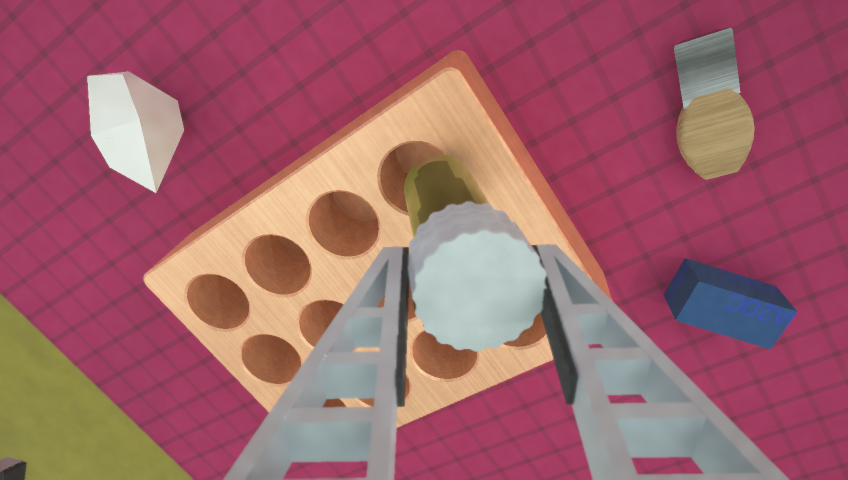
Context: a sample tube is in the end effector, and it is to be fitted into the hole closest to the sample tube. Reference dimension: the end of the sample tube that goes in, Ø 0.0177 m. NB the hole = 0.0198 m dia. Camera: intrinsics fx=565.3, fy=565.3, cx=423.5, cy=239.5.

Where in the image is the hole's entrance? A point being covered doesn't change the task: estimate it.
(417, 180)
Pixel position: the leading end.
(438, 187)
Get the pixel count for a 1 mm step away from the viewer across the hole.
3.6
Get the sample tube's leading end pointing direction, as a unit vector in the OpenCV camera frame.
[-0.10, -0.39, 0.92]
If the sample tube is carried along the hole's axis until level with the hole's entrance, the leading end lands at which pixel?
(440, 182)
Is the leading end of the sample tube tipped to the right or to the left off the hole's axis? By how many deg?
11.0° left
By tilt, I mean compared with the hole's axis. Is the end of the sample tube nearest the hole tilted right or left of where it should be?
left
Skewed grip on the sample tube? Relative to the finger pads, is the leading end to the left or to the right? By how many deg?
5.6° left
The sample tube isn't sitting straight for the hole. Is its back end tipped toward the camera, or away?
Toward
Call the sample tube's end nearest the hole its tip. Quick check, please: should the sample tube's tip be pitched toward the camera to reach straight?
Yes
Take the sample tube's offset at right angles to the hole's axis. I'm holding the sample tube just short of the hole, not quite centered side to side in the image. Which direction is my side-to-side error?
Rightward.
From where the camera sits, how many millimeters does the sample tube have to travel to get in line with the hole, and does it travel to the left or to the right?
5.8 mm, to the left
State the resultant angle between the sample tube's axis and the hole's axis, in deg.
13.2
